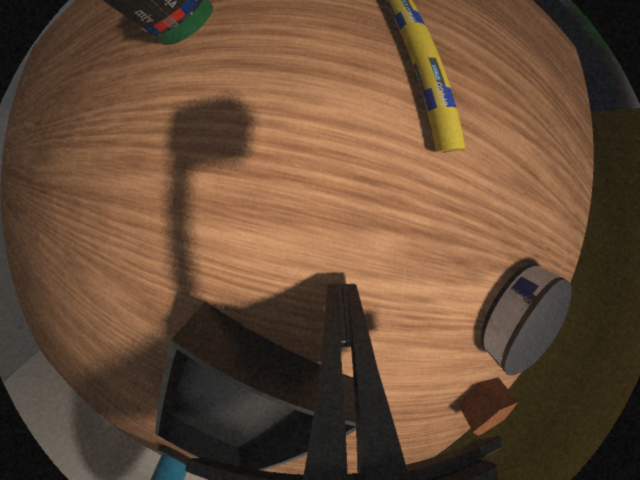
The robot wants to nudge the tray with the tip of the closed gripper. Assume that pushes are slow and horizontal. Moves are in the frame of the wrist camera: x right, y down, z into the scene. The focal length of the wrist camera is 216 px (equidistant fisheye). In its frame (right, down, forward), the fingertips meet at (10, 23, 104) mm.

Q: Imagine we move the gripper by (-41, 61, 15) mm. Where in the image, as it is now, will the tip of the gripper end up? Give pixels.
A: (271, 371)

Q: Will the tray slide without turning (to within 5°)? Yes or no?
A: Yes

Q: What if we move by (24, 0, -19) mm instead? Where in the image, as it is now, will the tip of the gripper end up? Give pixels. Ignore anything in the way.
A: (402, 295)
